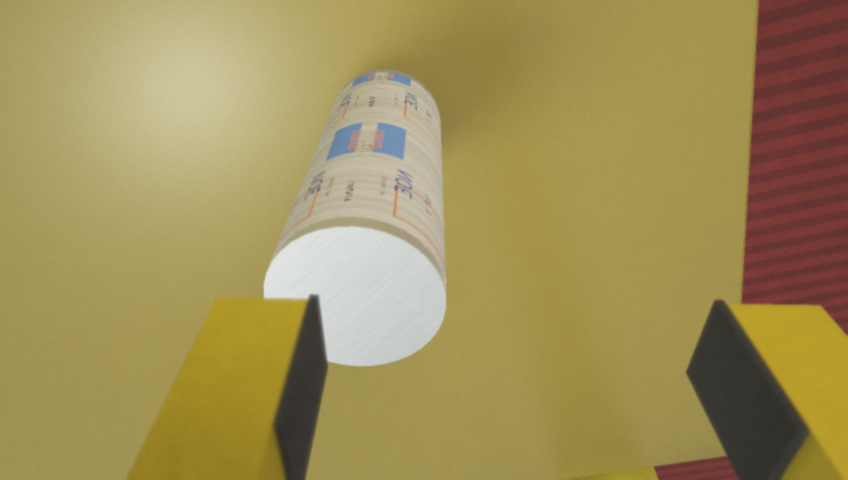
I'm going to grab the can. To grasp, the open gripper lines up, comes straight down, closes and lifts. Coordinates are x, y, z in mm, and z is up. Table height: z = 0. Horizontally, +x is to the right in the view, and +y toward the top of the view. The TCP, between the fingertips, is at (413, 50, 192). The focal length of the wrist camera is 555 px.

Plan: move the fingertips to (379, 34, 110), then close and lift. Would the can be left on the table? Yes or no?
Yes

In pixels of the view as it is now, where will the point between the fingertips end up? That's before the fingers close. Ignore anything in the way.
(362, 179)

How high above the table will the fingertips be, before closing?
110 mm
